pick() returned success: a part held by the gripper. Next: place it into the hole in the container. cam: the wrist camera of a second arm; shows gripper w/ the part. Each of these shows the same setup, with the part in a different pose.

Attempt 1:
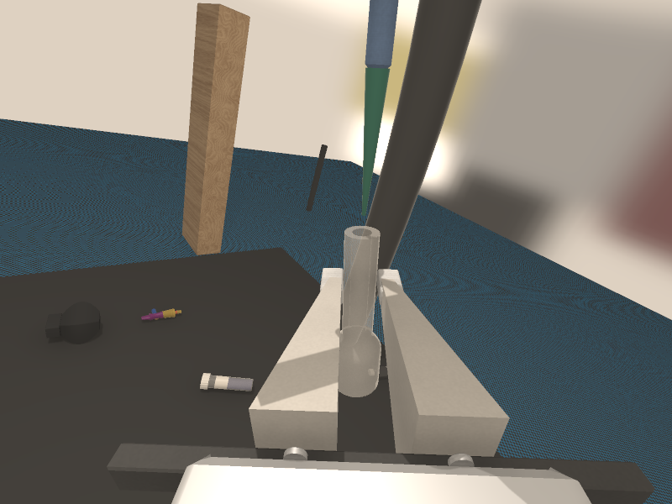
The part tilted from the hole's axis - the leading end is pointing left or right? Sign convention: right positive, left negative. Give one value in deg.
-2
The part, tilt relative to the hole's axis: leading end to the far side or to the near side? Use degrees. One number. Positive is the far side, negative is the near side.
4
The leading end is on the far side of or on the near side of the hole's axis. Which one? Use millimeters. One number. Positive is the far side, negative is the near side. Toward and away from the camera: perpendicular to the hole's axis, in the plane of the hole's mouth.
-2
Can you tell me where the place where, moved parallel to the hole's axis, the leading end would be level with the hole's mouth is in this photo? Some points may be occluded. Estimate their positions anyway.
(362, 234)
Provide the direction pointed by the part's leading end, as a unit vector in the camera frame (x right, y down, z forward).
[-0.04, 0.86, 0.51]
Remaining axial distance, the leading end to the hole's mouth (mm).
9 mm

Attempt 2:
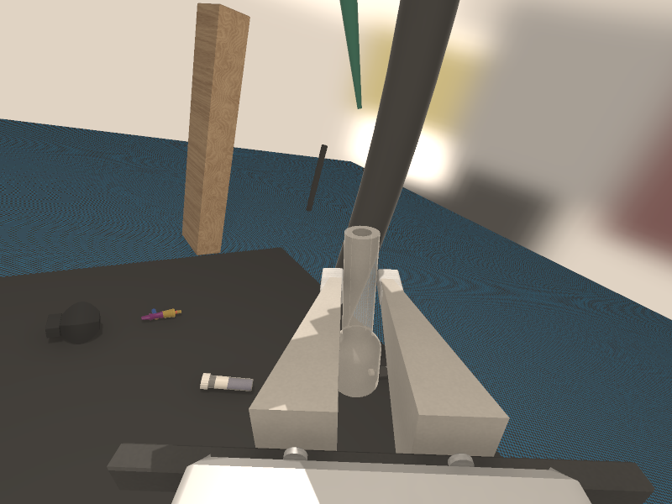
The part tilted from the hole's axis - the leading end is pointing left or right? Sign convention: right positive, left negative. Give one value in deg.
9
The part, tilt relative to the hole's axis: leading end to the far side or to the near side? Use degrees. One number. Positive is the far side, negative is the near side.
6
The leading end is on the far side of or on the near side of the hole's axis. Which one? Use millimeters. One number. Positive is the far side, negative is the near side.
-1
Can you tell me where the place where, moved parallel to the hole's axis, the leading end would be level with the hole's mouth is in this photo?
(354, 232)
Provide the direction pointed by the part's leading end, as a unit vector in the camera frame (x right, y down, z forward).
[0.15, 0.84, 0.52]
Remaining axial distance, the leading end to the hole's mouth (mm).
49 mm
